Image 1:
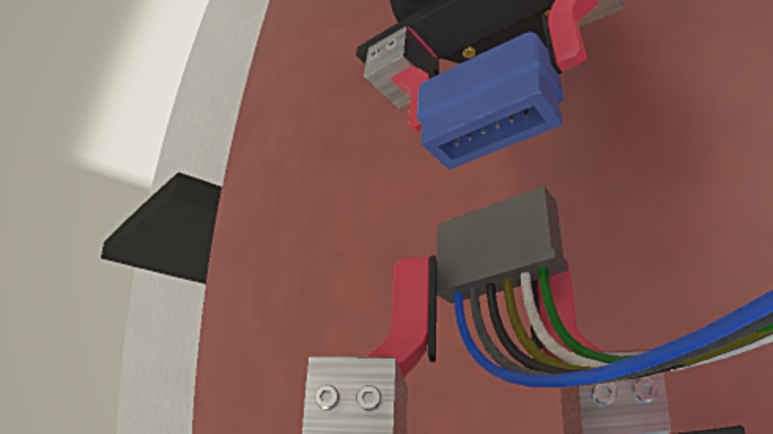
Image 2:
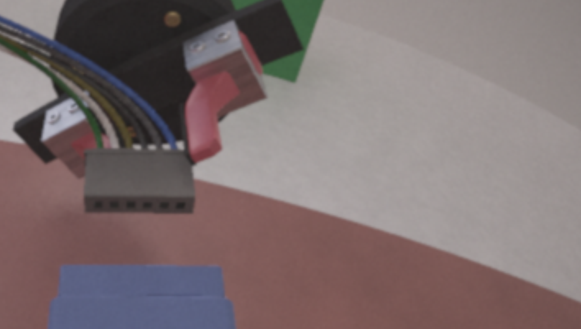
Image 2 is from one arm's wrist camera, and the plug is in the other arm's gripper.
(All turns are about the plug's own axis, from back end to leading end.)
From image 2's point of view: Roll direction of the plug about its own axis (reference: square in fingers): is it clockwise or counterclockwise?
Clockwise
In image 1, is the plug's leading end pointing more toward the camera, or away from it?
Away
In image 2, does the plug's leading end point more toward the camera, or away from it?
Toward
